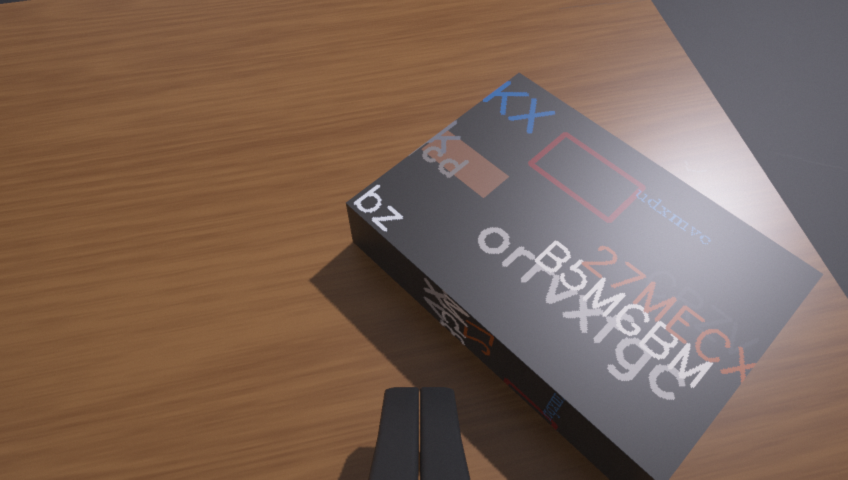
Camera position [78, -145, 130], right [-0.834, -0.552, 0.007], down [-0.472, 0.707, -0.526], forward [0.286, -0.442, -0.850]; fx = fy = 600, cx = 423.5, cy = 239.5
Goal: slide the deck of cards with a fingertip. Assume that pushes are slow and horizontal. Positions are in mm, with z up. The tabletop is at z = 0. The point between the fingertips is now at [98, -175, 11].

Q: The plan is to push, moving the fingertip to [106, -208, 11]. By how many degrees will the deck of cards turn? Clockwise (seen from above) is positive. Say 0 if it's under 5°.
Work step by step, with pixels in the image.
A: The push goes from [419, 397] to [470, 258].
In the image, it goes mostly up.
The center of mass is at [568, 256]. Projected to the push's height, it's at [570, 251].
The push's line passes left of the center of mass.
Pushing up, left of the center of mass, turns it clockwise.
Answer: 15

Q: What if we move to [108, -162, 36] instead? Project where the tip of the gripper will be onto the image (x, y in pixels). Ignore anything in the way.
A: [322, 384]

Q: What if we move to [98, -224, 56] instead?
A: [577, 85]

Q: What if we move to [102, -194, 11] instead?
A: [453, 314]
